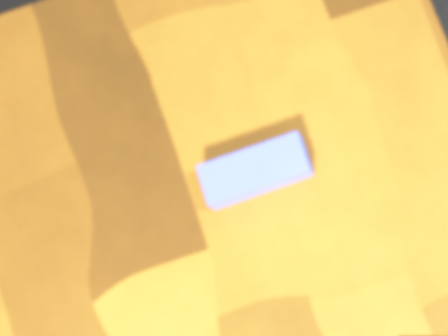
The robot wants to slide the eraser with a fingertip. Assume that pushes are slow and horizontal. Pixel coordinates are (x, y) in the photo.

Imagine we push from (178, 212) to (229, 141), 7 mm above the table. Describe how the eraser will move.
It slides, and turns clockwise by about 40° (seen from above).
